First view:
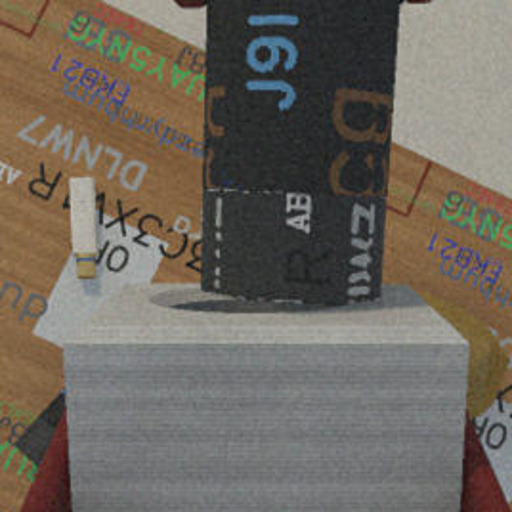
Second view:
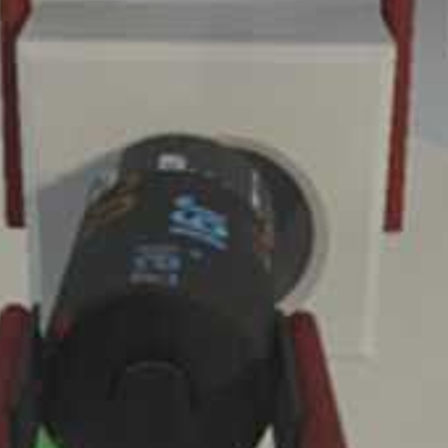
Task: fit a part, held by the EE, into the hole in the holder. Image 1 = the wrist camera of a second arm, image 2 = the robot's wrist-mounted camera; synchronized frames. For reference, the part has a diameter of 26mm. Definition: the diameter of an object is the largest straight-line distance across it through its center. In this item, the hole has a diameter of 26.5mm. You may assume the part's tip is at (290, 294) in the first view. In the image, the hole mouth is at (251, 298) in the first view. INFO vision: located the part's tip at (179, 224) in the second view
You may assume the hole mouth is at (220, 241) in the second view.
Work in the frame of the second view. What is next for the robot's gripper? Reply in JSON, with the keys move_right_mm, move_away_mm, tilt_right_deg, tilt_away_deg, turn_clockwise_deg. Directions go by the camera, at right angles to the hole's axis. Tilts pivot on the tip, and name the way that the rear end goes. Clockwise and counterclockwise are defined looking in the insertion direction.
{"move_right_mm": 5.7, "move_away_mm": 2.8, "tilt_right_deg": 2, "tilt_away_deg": -2, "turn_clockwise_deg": 0}
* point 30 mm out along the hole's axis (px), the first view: (250, 81)
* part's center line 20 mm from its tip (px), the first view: (296, 149)
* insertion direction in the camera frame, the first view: [0.00, 0.96, 0.28]
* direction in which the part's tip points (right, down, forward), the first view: [-0.04, 0.97, 0.25]
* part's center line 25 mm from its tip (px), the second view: (168, 299)
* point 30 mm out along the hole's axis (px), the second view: (223, 328)
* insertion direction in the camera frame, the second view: [0.00, -0.46, 0.89]
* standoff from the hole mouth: 1.0 mm
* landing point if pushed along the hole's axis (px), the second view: (179, 222)
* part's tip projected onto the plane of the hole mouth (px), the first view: (290, 300)
